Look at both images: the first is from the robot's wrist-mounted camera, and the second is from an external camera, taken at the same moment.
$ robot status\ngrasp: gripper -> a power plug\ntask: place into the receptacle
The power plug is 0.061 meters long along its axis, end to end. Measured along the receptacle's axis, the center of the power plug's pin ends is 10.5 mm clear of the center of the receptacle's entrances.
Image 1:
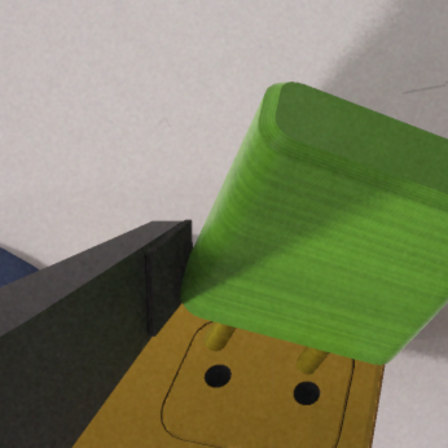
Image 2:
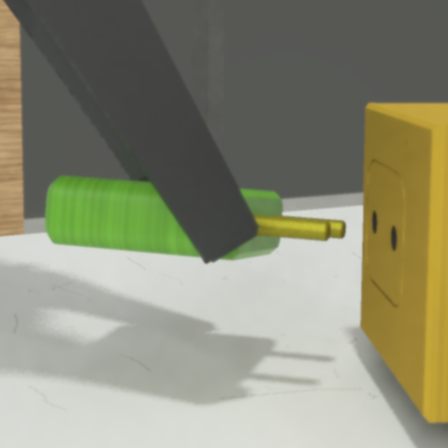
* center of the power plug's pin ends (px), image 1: (260, 354)
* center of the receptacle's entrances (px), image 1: (262, 384)
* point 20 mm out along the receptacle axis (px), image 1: (259, 324)
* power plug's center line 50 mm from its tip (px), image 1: (369, 198)
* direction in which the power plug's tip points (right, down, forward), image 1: [-0.43, 0.67, 0.61]
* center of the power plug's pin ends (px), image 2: (337, 230)
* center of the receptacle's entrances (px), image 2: (383, 229)
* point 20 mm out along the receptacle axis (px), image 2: (295, 230)
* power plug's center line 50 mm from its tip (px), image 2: (127, 213)
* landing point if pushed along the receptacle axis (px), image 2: (383, 230)
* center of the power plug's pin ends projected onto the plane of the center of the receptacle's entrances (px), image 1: (262, 384)

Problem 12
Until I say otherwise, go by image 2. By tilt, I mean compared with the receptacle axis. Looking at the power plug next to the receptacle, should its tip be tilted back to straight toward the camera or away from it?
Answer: Its tip should be tilted back away from the camera.

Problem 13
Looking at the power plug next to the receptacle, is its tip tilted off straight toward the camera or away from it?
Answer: Its tip is tilted off toward the camera.

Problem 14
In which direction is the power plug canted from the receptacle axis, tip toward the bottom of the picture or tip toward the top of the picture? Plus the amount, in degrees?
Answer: down, 5°

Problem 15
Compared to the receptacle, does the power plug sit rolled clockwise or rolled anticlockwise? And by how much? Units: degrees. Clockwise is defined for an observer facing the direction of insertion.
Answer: anticlockwise, 9°

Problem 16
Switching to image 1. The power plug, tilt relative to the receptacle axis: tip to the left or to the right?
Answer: left
